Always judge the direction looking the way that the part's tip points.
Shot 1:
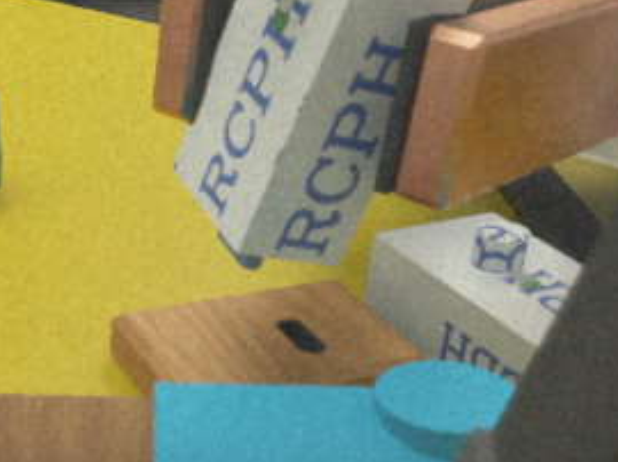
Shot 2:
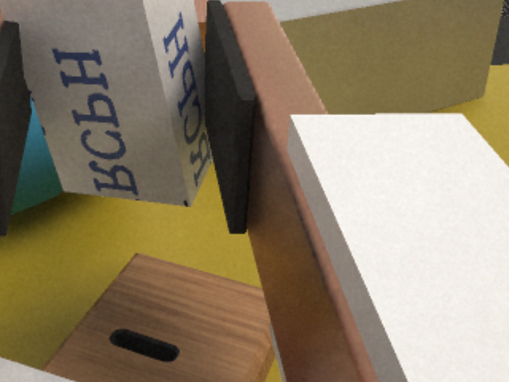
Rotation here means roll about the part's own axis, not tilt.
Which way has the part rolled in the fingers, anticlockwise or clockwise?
clockwise
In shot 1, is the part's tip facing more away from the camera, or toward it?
away
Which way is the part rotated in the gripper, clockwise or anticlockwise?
clockwise
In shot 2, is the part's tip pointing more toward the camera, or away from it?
away
